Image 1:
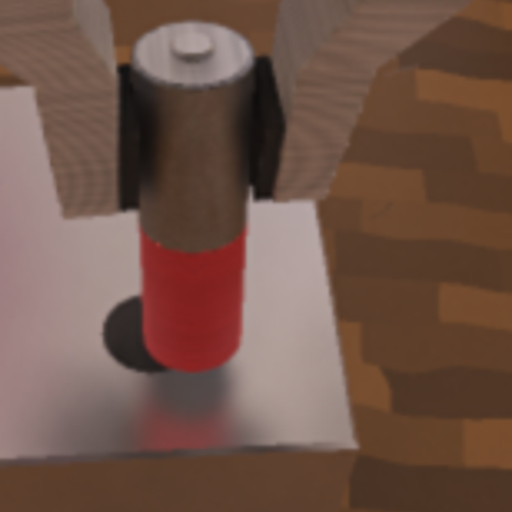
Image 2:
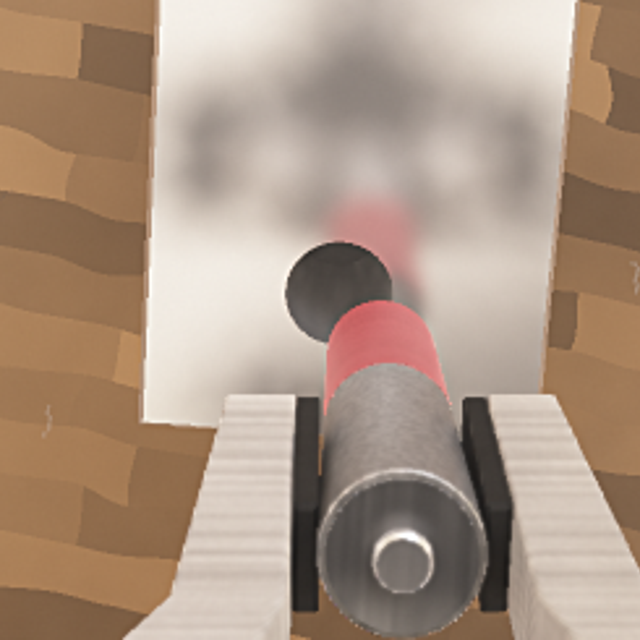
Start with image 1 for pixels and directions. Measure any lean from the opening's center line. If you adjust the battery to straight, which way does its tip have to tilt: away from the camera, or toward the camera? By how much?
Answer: Away from the camera, 7 degrees
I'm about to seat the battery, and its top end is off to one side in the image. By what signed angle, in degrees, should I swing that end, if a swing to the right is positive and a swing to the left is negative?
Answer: 2°
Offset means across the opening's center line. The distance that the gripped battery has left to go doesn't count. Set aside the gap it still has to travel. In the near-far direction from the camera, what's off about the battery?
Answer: It's too near the camera.
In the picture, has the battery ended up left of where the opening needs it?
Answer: No
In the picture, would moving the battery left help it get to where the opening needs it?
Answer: Yes
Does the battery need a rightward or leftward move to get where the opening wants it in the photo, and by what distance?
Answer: Leftward, 6.3 mm
